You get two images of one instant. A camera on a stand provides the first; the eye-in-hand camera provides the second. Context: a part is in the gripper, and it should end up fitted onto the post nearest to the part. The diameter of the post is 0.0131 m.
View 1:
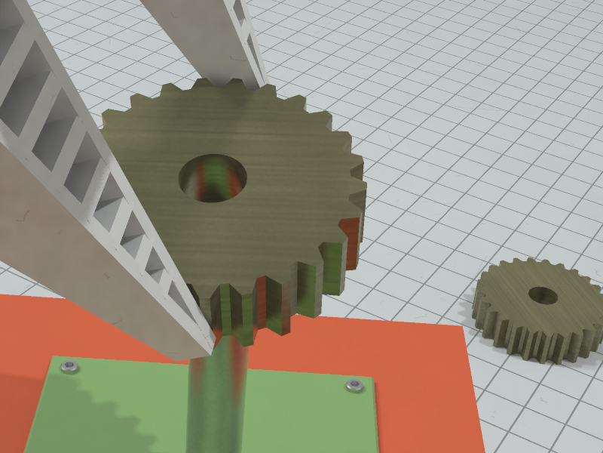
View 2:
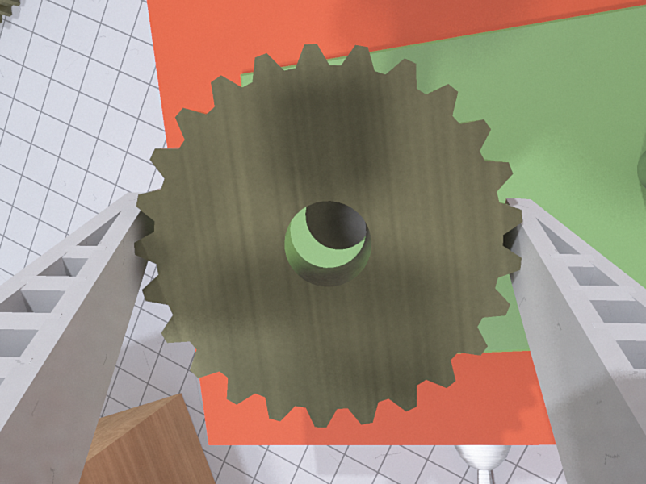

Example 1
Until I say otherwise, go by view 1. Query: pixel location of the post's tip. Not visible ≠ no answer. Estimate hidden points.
[223, 269]
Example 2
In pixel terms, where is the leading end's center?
[215, 230]
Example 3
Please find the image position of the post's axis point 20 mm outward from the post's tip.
[227, 187]
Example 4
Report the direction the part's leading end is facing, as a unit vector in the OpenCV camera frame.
[-0.02, 0.67, 0.74]
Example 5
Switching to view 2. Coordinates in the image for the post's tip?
[338, 215]
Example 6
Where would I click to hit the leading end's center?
[328, 230]
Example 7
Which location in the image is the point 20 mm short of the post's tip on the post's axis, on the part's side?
[307, 226]
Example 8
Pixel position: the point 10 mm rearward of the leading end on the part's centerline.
[328, 239]
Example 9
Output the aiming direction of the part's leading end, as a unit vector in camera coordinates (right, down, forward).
[0.01, -0.16, 0.99]
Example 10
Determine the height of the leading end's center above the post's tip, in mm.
9.6
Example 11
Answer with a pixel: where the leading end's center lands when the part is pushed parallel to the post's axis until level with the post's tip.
[341, 225]
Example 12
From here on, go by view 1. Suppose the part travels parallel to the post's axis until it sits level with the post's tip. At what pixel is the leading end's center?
[214, 269]
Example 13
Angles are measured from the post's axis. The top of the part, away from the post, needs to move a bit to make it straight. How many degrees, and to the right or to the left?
4° to the right
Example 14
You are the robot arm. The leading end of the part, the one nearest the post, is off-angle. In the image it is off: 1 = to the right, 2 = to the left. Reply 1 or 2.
1
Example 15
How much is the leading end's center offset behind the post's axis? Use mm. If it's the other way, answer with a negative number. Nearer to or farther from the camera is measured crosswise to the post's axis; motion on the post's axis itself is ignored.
-0.3
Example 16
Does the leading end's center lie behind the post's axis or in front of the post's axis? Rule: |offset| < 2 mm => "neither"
neither
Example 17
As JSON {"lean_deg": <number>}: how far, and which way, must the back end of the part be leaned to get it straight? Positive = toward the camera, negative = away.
{"lean_deg": -14}
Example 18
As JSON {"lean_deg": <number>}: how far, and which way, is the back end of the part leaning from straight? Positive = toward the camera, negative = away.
{"lean_deg": 14}
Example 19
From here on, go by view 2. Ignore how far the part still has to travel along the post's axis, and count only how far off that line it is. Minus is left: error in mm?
0.6 mm
